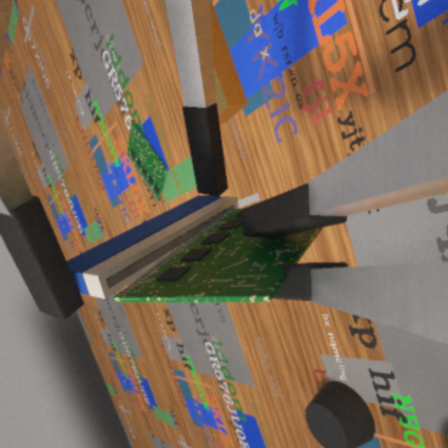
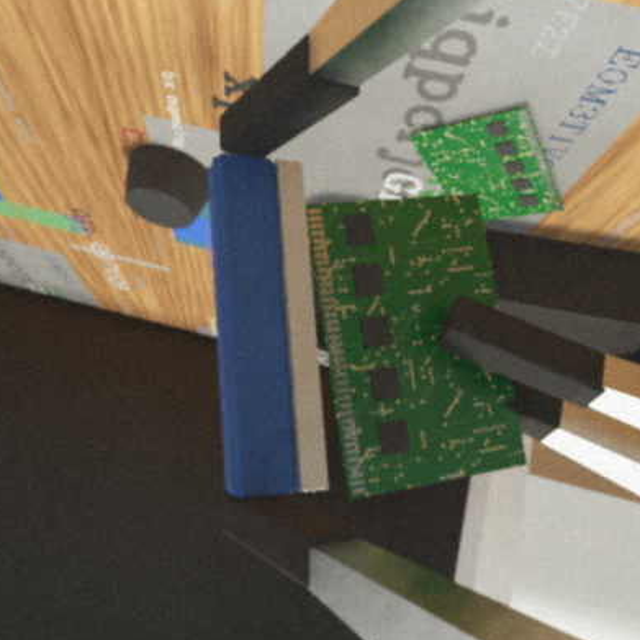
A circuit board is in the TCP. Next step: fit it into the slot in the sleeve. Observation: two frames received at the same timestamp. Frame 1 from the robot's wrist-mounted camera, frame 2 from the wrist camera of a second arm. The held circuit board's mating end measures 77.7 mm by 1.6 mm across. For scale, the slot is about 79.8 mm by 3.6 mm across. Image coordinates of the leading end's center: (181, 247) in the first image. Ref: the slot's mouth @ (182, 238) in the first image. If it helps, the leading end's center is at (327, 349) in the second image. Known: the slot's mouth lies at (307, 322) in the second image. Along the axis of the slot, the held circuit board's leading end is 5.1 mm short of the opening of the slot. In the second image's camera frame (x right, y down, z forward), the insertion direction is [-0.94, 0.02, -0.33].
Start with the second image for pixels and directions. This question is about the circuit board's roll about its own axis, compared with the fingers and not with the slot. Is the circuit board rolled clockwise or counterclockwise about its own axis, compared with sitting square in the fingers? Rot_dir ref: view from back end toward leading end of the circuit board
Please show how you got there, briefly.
Across its leading end, its midline runs from (305, 211) to (349, 492)
Square in the fingers, that would run from (289, 245) to (376, 483)
So it's rolled about 27° counterclockwise
=> counterclockwise

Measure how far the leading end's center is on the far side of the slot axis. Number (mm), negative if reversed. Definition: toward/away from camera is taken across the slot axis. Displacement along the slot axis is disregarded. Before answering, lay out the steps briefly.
The second image: leading end at (327, 349), slot at (307, 322)
The first image: leading end at (181, 247), slot at (182, 238)
Let g be the gap along the axis, d the offset away from the second image's camera, and s the offset downward in the second image
s ≈ 7.1 mm
In the second image it looks 5.2 mm out along the axis: 0.9 g - 0.43 d + 0.01 s = 5.2
In the first image it looks 3.2 mm across the axis (down is positive): 0.82 d + 0.58 s = 3.2
Solving: g = 5.2 mm, d = -1.1 mm
=> -1.1

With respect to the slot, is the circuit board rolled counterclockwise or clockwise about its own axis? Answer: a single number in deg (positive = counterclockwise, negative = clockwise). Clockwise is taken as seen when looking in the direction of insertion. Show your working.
Across its leading end, its midline runs from (305, 211) to (349, 492)
Matched to the slot, that would run from (304, 213) to (351, 492)
So it's rolled about 2° counterclockwise
=> 2

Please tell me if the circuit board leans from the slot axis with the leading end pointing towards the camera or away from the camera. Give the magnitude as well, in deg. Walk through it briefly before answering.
Leading end at (327, 349)
30 mm back along its center line: (430, 335)
If it were straight, that would be at (424, 348)
The difference has a component of 7.0 px towards the camera
At about 2.28 px/mm, that's 7.0 / 2.28 = 3.1 mm
Its back end leans asin(3.1 / 30) = 6° that way, so its leading end points away from the camera
=> 6° away

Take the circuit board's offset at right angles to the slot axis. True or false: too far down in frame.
True

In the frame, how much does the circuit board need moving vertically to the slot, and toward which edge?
7.1 mm, toward the top edge

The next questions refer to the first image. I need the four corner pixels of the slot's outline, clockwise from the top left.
(105, 279), (235, 203), (236, 210), (108, 289)

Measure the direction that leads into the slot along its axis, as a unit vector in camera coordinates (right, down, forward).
[-0.87, -0.13, 0.48]

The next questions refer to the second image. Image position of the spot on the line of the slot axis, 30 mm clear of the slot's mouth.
(405, 322)

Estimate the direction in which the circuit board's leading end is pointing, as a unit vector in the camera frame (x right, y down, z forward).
[-0.97, 0.13, -0.23]

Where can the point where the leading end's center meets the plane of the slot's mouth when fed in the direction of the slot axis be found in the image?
(309, 349)

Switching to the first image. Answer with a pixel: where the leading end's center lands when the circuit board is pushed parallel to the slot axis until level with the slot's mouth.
(171, 245)

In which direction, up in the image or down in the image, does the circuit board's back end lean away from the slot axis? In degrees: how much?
9° up
